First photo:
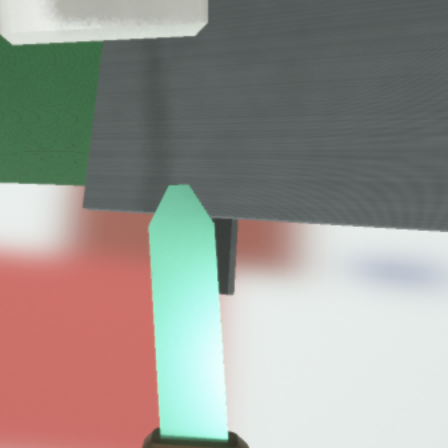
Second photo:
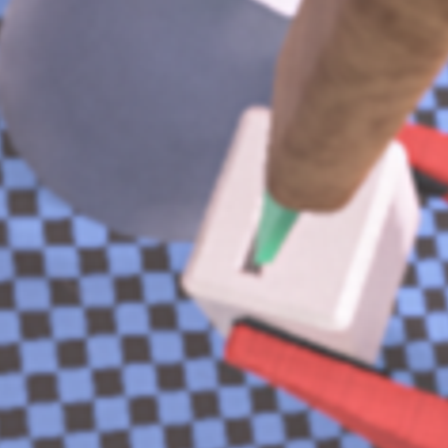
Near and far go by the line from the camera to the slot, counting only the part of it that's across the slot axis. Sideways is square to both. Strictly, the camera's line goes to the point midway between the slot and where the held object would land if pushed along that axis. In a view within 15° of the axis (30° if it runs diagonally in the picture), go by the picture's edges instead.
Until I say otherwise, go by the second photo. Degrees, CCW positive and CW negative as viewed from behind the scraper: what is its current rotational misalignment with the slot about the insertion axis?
12°
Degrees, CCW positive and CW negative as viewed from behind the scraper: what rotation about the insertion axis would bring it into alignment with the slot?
-12°
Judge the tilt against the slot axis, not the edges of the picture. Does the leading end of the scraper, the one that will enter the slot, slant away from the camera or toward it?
away
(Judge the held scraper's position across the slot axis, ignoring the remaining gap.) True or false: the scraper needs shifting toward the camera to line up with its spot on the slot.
False
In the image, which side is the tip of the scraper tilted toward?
Left
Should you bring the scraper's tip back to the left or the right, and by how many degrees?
The right, 13°
